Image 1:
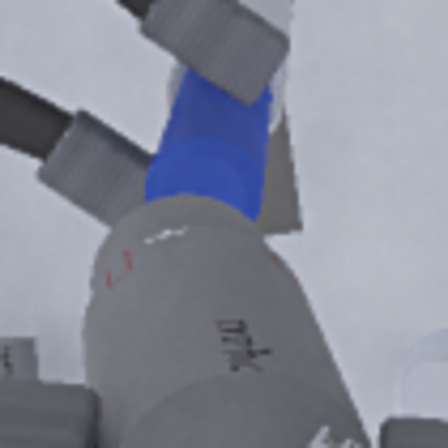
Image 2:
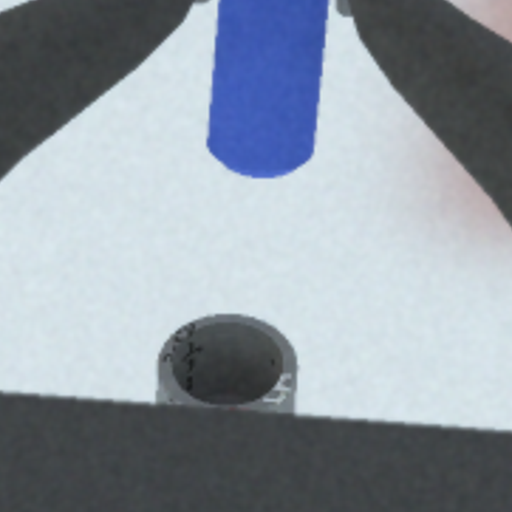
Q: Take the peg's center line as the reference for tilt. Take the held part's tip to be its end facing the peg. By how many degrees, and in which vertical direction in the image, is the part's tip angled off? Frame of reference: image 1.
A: 4° up
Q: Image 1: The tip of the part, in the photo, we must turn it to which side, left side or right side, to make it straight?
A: right
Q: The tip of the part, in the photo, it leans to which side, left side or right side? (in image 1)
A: left
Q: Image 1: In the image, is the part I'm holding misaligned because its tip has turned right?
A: No
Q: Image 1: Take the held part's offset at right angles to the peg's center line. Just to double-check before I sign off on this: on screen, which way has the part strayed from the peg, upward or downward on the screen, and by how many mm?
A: Downward, 1.8 mm
